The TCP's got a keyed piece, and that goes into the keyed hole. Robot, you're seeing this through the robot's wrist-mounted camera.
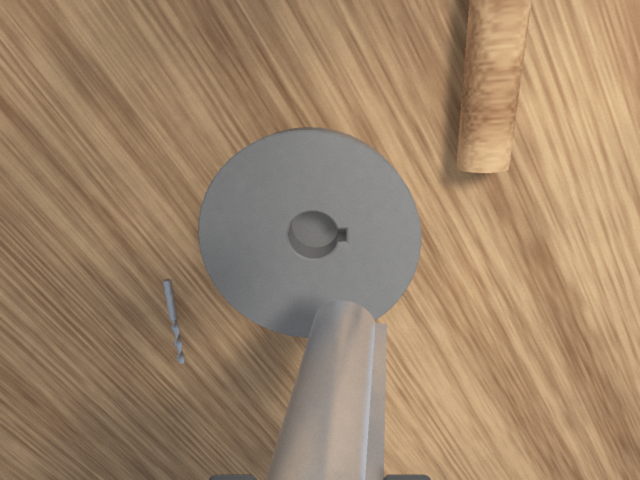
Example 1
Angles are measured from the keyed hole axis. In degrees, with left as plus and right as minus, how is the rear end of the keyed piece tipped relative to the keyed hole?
+6.5°
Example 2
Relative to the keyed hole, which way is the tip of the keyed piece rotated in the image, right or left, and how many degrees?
Right, 6.5 degrees
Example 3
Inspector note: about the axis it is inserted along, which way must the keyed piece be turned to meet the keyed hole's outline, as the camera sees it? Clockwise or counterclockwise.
counterclockwise
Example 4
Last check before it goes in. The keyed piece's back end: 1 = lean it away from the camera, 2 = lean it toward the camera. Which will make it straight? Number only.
2
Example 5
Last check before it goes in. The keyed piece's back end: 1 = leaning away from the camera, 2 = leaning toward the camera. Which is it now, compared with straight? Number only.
1
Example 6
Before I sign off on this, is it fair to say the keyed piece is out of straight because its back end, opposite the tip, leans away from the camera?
Yes
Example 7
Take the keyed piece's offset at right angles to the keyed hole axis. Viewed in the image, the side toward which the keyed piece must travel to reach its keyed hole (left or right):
Left
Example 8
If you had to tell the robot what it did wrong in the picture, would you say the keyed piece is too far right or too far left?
I'd say it's too far right.
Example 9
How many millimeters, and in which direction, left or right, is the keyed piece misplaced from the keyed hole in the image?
16.6 mm, right
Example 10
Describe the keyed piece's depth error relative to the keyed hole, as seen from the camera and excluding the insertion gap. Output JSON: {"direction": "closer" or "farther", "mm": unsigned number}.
{"direction": "farther", "mm": 18.2}
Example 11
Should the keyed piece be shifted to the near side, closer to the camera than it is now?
Yes
